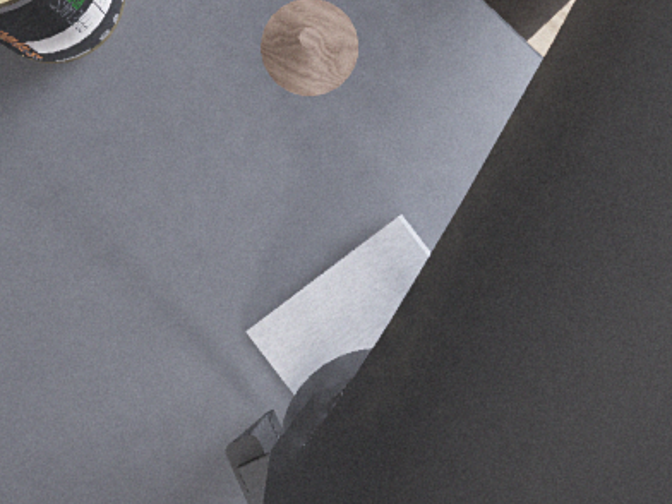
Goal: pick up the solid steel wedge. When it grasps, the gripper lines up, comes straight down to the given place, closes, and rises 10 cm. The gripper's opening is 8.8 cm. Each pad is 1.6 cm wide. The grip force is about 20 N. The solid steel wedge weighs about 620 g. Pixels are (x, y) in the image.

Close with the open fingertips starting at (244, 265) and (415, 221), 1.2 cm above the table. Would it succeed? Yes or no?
No
